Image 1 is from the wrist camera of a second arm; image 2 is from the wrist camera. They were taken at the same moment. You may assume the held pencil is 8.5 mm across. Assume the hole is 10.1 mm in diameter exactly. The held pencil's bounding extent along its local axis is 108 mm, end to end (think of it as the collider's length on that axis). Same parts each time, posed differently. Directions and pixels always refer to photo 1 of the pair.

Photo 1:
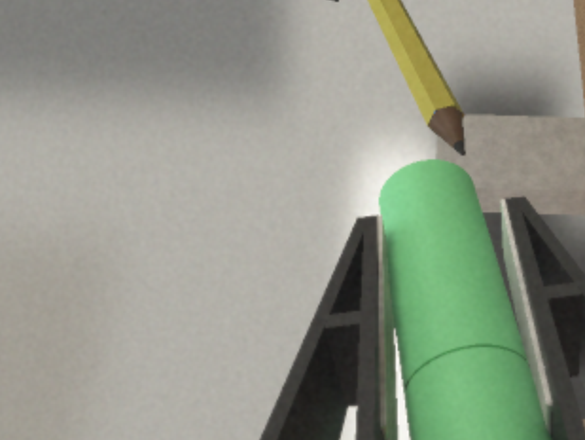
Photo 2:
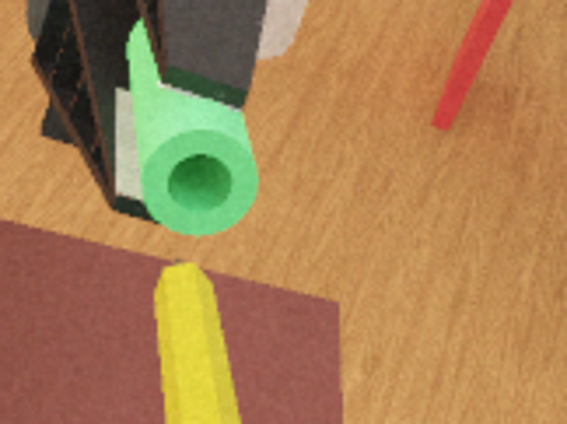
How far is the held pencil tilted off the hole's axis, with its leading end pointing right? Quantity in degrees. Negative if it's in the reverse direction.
+8
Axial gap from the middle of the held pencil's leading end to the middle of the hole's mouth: 9.5 mm

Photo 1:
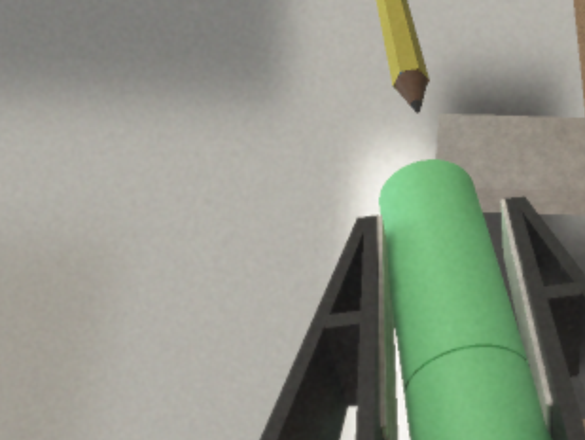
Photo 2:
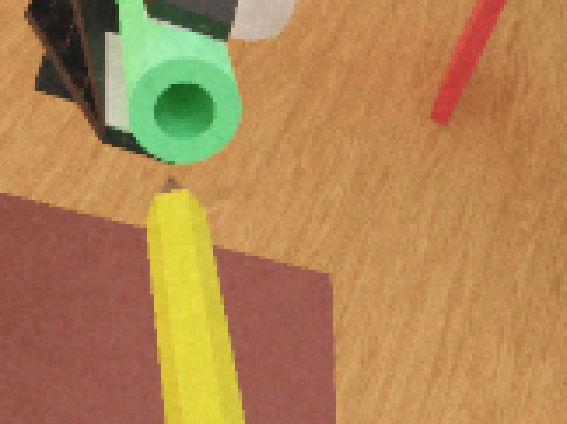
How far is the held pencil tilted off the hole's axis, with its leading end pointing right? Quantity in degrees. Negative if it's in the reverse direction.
0
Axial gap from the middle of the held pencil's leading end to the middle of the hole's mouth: 23.0 mm
